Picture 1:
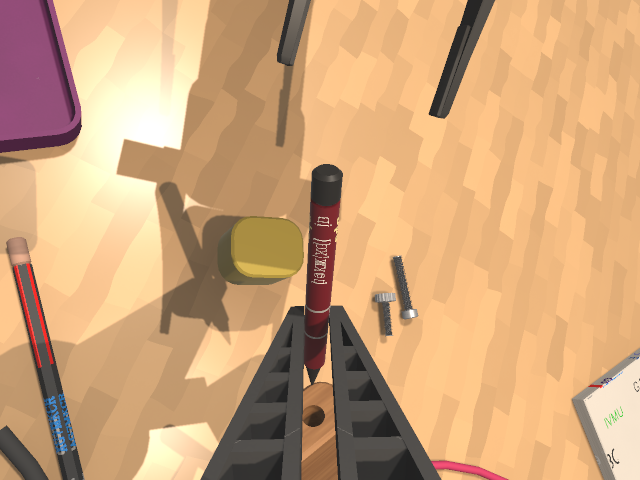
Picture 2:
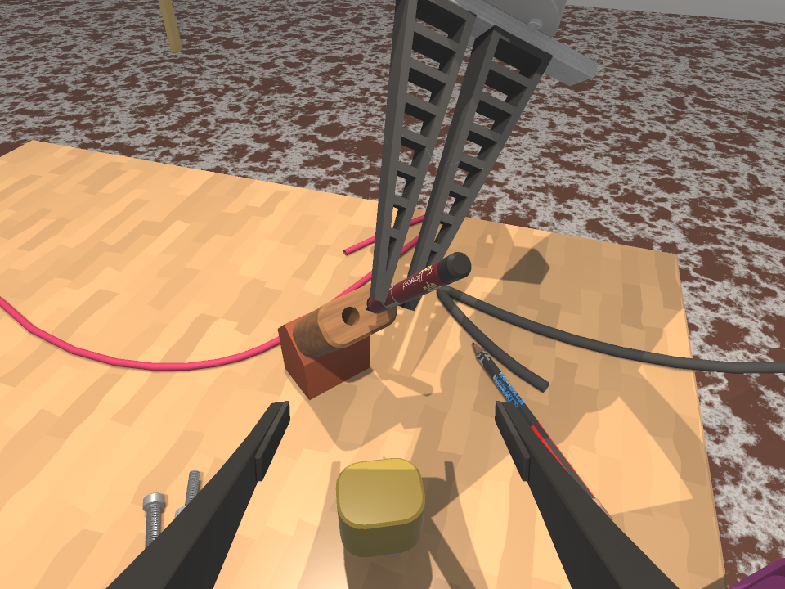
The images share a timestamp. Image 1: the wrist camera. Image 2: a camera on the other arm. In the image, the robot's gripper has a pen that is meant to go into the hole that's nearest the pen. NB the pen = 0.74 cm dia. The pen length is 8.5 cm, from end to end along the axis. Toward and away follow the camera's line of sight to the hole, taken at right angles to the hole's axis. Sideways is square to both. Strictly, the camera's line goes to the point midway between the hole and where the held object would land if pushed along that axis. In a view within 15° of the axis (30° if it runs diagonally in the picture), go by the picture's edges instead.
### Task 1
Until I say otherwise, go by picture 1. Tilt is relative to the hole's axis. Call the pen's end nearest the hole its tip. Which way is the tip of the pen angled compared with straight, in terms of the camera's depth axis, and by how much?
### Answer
Toward the camera, 2.7°
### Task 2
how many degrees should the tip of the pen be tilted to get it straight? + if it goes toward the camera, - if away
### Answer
-2.7°
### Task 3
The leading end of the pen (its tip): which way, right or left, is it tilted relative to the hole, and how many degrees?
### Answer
Left, 3.5°
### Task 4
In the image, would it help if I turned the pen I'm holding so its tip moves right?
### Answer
Yes
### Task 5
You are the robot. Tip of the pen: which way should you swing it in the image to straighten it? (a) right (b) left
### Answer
a
